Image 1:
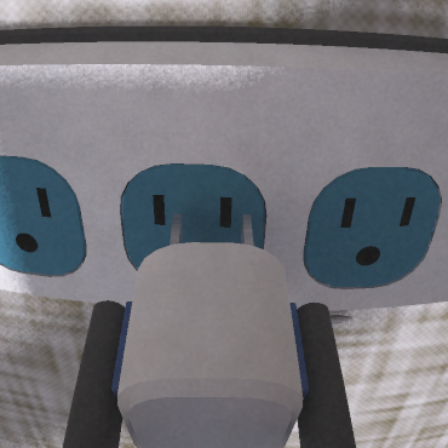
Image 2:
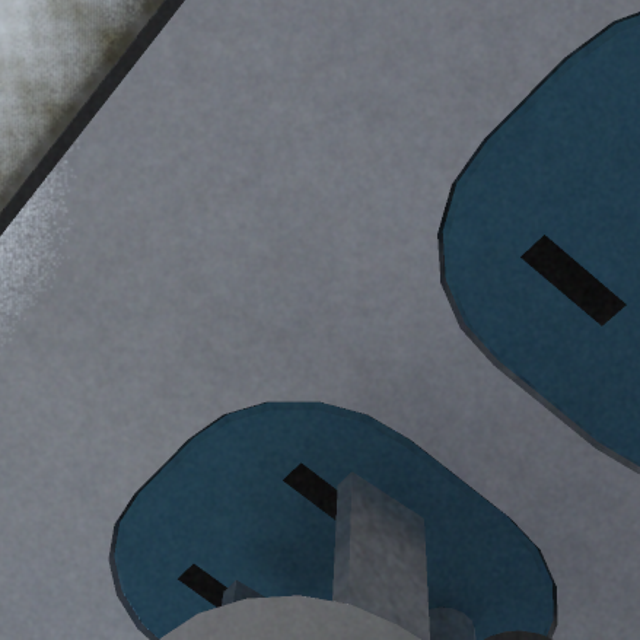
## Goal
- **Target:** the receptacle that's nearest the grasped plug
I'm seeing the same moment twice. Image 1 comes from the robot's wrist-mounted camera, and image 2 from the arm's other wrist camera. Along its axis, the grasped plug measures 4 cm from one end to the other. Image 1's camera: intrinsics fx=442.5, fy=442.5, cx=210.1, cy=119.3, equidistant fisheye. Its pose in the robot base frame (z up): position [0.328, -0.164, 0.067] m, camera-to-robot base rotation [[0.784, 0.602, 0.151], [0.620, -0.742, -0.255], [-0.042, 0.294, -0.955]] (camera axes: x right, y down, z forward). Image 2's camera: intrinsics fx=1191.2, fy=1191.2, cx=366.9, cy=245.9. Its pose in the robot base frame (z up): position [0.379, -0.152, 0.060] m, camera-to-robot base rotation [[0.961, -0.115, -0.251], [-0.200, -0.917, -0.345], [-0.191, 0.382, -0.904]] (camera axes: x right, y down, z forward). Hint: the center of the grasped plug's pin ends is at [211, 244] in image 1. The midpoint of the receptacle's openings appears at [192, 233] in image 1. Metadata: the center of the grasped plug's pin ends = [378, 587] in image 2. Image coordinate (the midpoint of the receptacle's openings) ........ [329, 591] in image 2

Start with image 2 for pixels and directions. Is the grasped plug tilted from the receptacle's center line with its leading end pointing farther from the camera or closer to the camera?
Closer
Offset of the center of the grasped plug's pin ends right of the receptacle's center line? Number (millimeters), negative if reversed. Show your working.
Leading end at [378, 587], receptacle at [329, 591]
Gap along the axis ≈ 1.1 mm
Pushed straight in, it lands at [380, 576]
Its miss has a component of 47.3 px right
Scale that way ≈ 13.93 px/mm
Offset = 47.3 / 13.93 = 3.4 mm
Answer: 3.4
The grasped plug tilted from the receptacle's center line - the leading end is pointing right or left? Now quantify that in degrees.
Left, 7 deg
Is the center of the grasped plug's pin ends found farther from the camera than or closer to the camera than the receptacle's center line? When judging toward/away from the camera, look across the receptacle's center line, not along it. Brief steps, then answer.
Image 2: leading end at [378, 587], receptacle at [329, 591]
Image 1: leading end at [211, 244], receptacle at [192, 233]
Let g be the gap along the axis, d the offset away from image 2's camera, and s the offset to the right in image 2
s ≈ 3.4 mm
In image 2 it looks -1.0 mm out along the axis: 0.68 g + 0.73 d - 0.02 s = -1.0
In image 1 it looks 4.0 mm across the axis (right is positive): -0.79 d + 0.61 s = 4.0
Solving: g = 1.2 mm, d = -2.4 mm
Answer: Closer
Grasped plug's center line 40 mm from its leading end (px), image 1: [209, 441]
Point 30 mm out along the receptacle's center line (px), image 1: [177, 354]
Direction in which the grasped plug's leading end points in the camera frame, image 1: [0.01, -0.49, 0.87]
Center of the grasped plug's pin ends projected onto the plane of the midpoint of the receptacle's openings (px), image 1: [211, 240]
